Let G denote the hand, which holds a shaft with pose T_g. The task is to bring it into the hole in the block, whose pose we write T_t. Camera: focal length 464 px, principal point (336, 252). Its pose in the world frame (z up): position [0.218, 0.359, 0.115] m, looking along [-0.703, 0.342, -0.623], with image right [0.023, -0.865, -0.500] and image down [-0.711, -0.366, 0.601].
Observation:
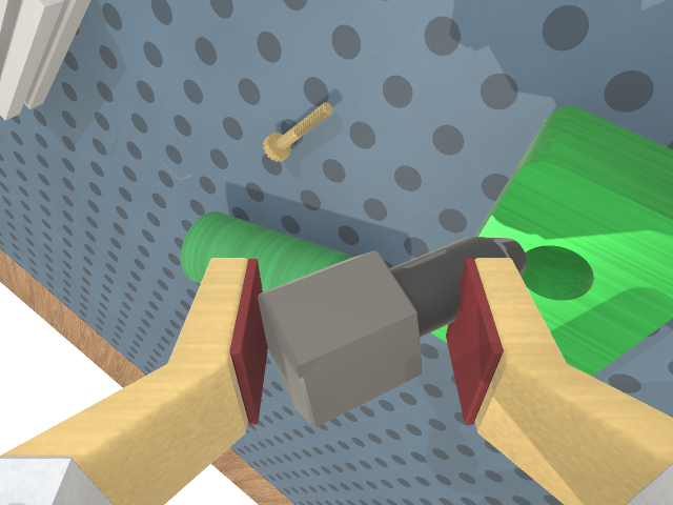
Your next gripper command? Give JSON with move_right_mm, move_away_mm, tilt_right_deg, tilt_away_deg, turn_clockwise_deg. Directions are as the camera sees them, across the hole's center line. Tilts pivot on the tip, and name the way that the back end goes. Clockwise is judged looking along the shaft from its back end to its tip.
{"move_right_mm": 9.3, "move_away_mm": 8.5, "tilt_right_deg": 33, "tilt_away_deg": -1, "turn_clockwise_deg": 0}
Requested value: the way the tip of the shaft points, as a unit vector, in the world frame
[0.04, -0.54, -0.84]
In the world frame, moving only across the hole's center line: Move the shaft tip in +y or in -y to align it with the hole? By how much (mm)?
9.7 mm -y
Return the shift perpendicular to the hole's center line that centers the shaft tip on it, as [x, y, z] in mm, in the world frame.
[-8.0, -9.7, 0.0]
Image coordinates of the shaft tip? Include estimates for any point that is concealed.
(512, 255)
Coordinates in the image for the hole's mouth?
(554, 273)
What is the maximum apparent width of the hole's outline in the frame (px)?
78
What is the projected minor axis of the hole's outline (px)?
53
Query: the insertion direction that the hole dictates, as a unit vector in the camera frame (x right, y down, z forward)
[0.50, -0.60, 0.62]
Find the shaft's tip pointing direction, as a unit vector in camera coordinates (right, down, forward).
[0.89, -0.34, 0.32]
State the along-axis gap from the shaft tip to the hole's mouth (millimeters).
8.2
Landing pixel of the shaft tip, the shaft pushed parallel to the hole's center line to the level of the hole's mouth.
(522, 233)
